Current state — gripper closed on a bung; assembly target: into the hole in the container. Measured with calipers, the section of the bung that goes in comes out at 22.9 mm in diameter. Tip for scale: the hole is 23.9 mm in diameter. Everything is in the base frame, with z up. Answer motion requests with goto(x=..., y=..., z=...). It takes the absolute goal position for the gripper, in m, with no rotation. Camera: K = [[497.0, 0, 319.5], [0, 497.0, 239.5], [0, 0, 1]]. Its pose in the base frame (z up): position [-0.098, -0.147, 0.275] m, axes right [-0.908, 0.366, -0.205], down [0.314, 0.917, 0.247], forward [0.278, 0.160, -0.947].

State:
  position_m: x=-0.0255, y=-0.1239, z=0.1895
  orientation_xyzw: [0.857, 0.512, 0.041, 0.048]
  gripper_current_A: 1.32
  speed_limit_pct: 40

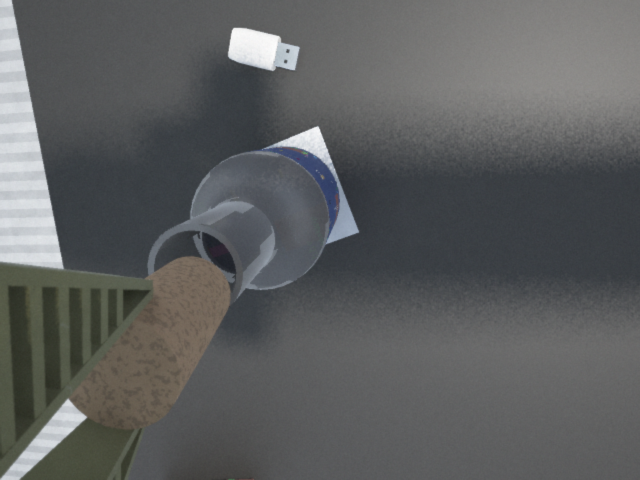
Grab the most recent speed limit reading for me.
40%
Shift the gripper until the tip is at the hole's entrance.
goto(x=-0.0264, y=-0.1287, z=0.1858)
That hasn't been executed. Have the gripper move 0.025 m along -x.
goto(x=-0.0505, y=-0.1239, z=0.1895)
